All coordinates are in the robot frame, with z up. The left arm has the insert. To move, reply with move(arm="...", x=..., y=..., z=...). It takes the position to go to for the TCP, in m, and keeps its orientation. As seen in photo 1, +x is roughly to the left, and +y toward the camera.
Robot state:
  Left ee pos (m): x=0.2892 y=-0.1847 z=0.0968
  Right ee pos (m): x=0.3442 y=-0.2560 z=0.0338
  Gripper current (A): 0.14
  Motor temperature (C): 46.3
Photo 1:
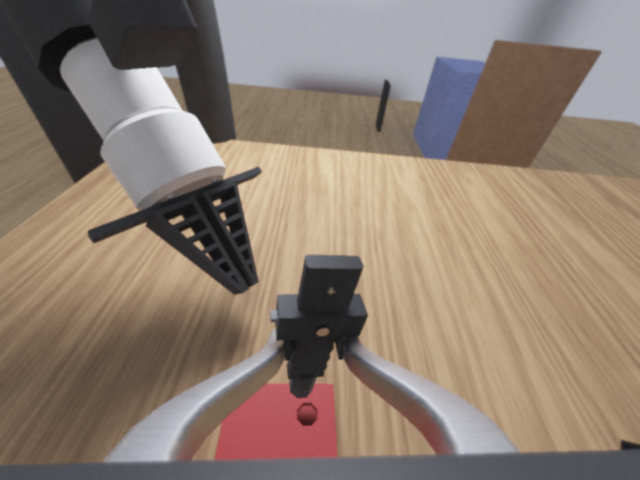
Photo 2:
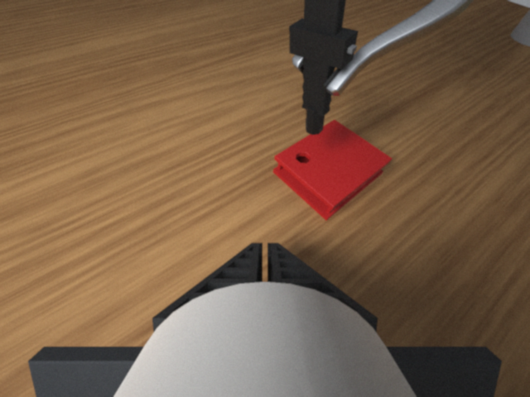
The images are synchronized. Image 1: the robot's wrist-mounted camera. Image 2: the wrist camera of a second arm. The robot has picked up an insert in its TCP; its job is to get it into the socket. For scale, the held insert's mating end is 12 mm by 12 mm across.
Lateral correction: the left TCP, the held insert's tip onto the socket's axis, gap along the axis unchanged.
move(arm="left", x=0.2838, y=-0.1826, z=0.0968)
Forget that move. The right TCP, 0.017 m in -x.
move(arm="right", x=0.3272, y=-0.2560, z=0.0338)
